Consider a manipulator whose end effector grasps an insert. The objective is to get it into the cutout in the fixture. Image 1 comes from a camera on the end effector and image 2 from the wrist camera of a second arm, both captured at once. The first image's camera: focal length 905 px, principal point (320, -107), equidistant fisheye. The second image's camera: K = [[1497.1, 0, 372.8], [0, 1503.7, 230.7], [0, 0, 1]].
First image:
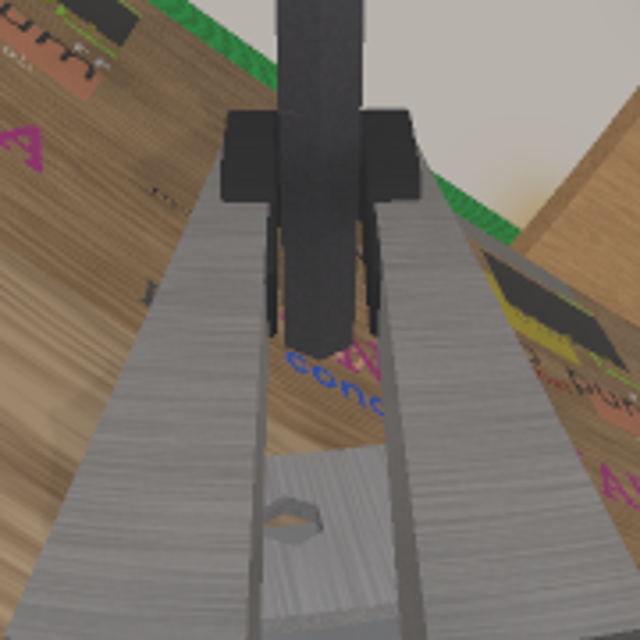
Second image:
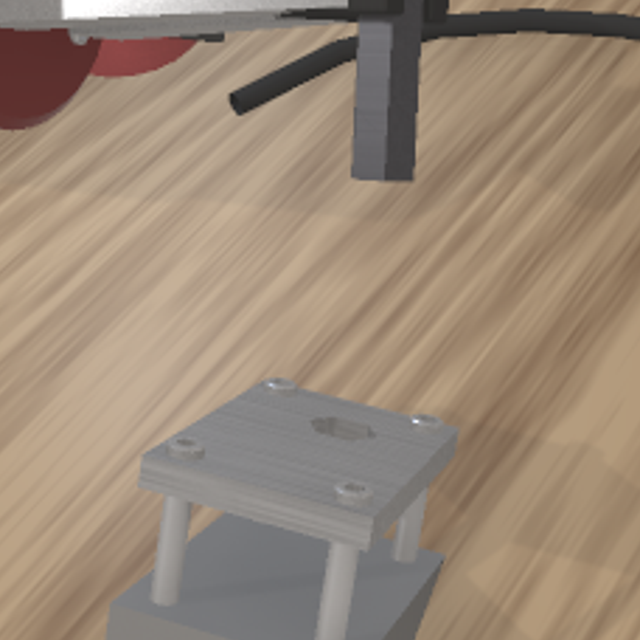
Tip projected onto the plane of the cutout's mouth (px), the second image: (341, 434)
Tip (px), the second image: (382, 179)
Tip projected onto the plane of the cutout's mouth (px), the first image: (307, 515)
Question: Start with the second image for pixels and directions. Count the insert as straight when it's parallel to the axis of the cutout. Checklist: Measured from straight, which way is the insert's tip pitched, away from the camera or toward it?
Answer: The tip is pitched 6° toward the camera.
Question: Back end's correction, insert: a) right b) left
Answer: a
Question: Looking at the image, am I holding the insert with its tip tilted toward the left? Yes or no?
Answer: No
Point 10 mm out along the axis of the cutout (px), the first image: (292, 488)
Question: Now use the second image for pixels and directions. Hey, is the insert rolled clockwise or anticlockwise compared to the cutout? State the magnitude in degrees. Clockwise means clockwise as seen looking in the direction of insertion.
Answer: Clockwise, 10°
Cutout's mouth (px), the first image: (290, 520)
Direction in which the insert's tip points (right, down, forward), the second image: [-0.05, 1.00, 0.08]
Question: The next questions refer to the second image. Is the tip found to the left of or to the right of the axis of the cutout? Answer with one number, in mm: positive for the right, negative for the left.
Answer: -0.1
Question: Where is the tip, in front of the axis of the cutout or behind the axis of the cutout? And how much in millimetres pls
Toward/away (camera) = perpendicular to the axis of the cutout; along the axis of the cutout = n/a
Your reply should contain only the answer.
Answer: In front, 3.5 mm
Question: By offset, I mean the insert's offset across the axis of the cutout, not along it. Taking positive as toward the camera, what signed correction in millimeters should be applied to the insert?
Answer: -3.5 mm
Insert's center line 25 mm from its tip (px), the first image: (319, 220)
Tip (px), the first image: (318, 332)
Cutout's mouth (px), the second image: (342, 428)
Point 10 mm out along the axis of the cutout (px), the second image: (350, 378)
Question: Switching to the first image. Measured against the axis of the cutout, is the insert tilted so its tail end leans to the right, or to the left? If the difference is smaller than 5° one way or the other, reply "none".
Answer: none
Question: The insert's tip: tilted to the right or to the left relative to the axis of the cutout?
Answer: Right
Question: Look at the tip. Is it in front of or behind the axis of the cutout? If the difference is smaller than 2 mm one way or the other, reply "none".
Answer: none
